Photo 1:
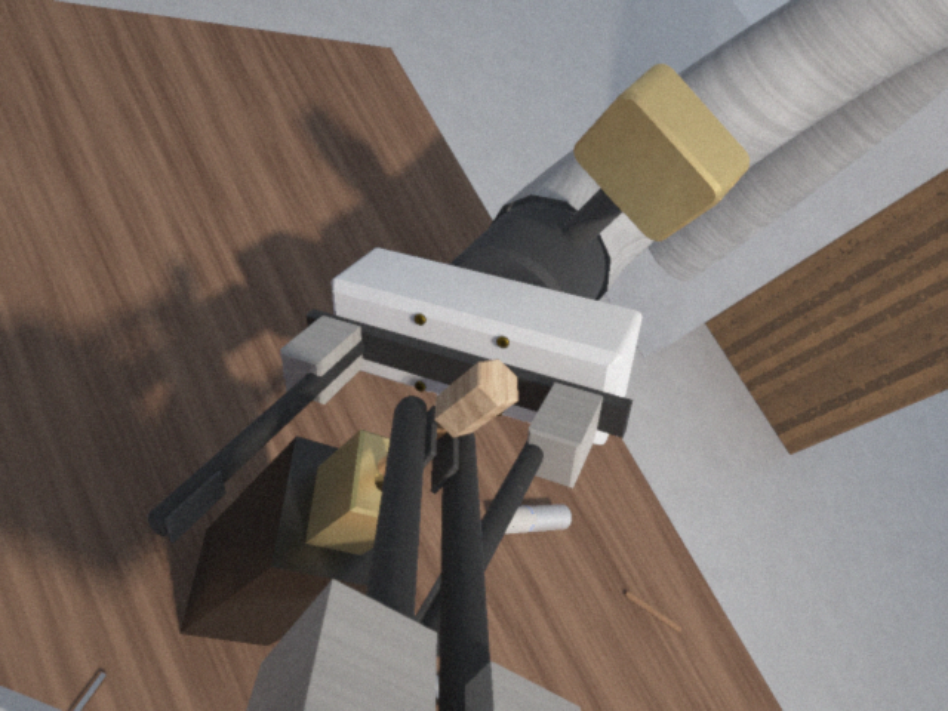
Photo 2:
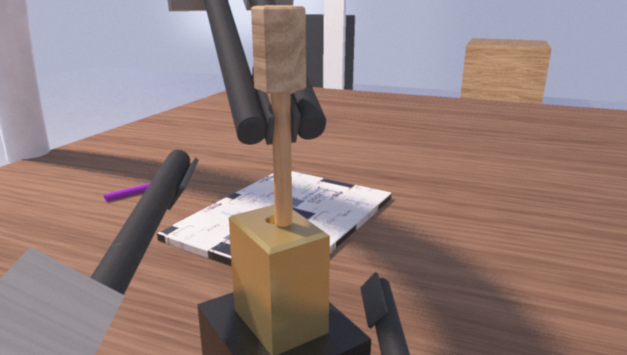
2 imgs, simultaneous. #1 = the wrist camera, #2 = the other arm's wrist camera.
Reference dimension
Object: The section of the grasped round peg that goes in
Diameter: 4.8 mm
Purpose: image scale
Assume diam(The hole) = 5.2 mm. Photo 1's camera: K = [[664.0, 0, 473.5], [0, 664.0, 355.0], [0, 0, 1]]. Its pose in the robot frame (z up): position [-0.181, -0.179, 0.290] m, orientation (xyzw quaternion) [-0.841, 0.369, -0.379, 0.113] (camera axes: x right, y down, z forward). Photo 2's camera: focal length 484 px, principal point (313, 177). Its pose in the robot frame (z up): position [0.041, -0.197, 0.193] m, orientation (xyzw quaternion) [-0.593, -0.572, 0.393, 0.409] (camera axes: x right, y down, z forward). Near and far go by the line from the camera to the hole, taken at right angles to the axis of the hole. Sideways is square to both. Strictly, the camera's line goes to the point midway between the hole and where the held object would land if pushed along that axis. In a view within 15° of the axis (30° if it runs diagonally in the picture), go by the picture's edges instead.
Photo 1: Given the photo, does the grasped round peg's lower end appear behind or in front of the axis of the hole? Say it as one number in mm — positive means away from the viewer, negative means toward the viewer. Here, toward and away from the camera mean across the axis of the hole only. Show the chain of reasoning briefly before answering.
Photo 1: tip at (384, 467), hole at (383, 482)
Photo 2: tip at (283, 224), hole at (275, 219)
Let g be the gap along the axis, d the offset away from photo 1's camera, and s the offset downward in photo 1
s ≈ -3.1 mm
In photo 1 it looks 2.4 mm out along the axis: 0.56 g + 0.83 d + 0.01 s = 2.4
In photo 2 it looks -1.4 mm out along the axis: 0.9 g - 0.42 d + 0.11 s = -1.4
Solving: g = 0.1 mm, d = 2.8 mm
Final answer: 2.8
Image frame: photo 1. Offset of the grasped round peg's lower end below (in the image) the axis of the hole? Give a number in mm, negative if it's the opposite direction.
-3.1
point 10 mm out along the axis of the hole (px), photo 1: (401, 469)
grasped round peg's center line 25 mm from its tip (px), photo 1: (430, 432)
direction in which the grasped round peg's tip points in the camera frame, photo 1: [-0.56, 0.47, 0.69]
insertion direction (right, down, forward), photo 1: [-0.55, 0.47, 0.69]
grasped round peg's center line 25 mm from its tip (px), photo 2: (281, 133)
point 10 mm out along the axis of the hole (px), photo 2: (274, 185)
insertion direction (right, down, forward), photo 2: [0.00, 0.93, 0.36]
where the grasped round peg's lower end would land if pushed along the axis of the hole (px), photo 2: (283, 224)
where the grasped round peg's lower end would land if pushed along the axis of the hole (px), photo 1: (383, 467)
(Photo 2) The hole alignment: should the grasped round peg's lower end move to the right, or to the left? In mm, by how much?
left, 2.3 mm
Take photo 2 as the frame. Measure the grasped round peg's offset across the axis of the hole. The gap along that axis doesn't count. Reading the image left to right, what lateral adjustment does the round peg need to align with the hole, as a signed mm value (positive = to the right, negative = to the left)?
-2.3 mm
